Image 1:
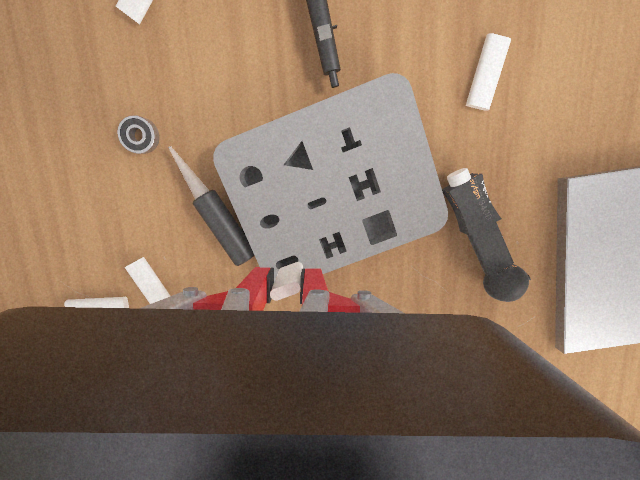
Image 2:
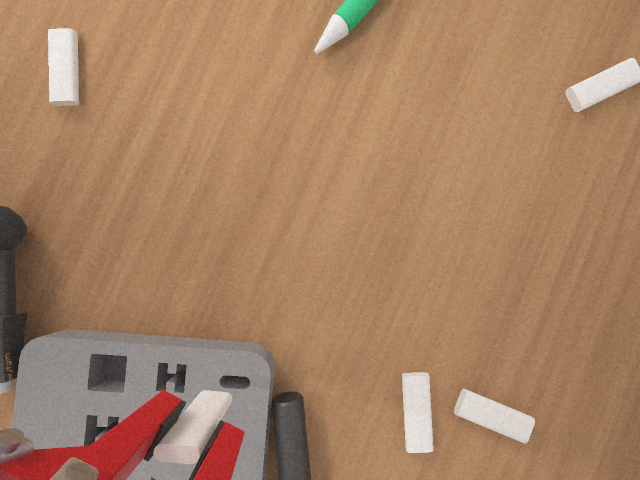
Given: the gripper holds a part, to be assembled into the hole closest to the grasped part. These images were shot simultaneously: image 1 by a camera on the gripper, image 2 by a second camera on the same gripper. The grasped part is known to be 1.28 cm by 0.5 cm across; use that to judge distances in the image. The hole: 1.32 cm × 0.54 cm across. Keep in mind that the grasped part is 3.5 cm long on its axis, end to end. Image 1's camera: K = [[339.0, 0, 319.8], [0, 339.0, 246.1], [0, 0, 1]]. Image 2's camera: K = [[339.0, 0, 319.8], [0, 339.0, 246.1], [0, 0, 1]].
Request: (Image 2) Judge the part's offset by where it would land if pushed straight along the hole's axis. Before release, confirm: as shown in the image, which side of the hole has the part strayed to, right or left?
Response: Left
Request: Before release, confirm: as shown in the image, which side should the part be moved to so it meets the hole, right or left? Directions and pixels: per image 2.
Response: Right
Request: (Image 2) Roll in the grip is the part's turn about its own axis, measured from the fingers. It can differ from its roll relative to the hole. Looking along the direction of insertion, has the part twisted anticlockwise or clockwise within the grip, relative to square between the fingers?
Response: anticlockwise
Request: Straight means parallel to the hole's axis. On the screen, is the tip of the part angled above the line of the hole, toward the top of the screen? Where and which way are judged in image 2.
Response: Yes
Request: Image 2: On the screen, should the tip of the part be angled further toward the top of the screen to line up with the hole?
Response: No
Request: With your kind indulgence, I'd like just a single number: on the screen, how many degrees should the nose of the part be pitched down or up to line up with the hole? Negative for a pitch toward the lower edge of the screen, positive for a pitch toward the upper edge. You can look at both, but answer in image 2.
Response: -2°
